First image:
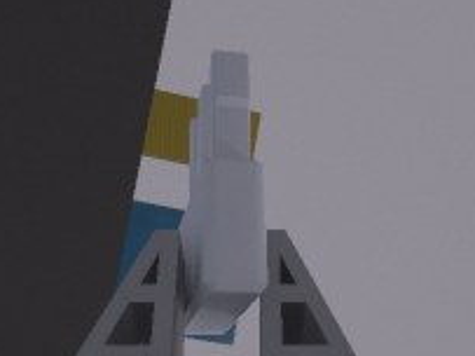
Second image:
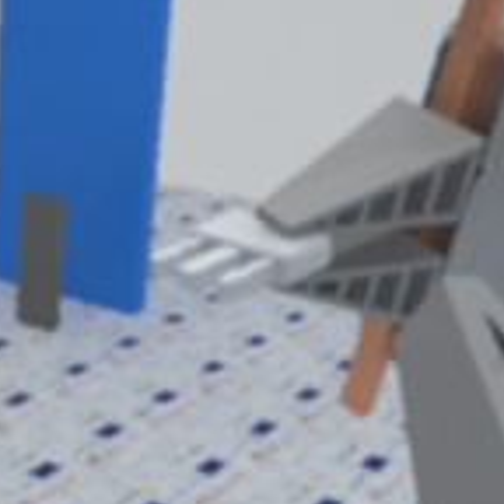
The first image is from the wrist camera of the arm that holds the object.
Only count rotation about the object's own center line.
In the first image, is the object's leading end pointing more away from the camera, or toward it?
Away
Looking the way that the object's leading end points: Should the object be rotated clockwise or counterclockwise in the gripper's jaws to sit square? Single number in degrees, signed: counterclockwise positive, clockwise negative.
+12
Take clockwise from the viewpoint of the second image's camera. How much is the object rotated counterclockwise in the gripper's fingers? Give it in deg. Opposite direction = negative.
+12
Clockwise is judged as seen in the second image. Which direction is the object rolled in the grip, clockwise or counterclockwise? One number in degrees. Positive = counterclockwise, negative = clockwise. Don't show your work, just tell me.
+12
